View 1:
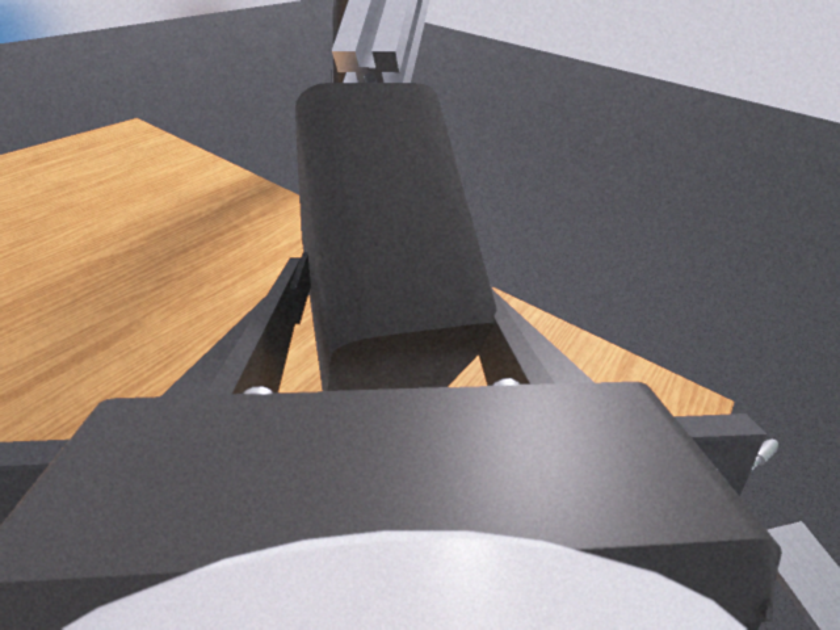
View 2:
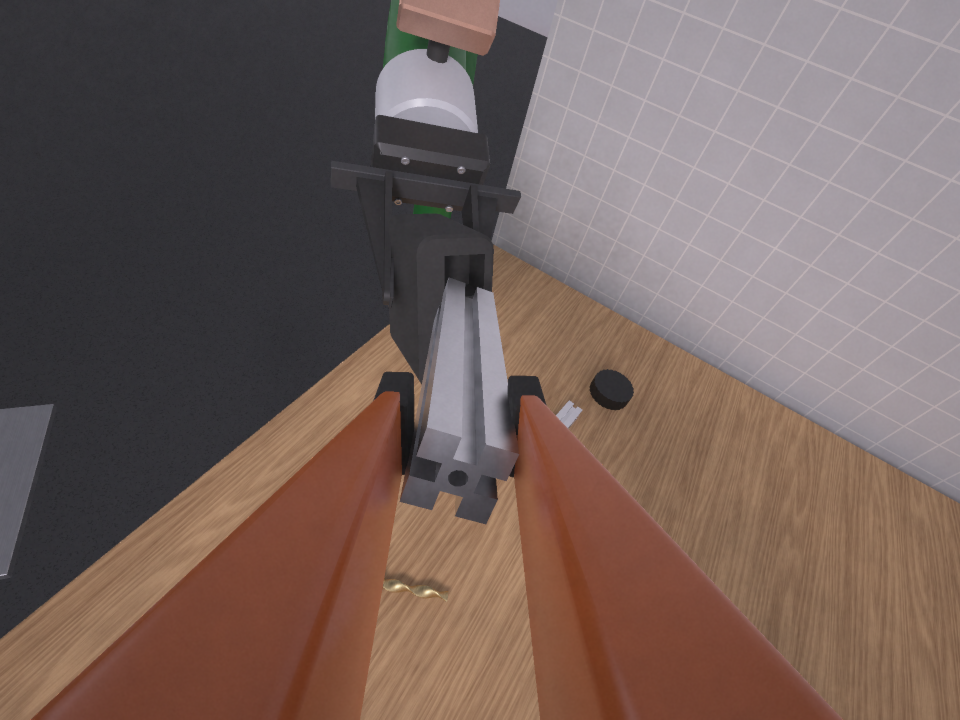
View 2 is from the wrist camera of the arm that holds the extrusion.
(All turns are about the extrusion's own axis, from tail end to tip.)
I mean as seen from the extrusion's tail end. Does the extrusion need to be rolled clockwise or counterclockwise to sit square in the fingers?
Counterclockwise
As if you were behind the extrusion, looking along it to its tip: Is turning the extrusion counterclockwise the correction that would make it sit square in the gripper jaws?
Yes
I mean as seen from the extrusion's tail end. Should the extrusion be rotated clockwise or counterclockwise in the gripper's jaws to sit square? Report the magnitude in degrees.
Counterclockwise, 17 deg
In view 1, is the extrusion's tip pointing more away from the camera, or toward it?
Toward
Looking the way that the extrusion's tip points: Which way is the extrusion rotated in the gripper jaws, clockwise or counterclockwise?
Clockwise
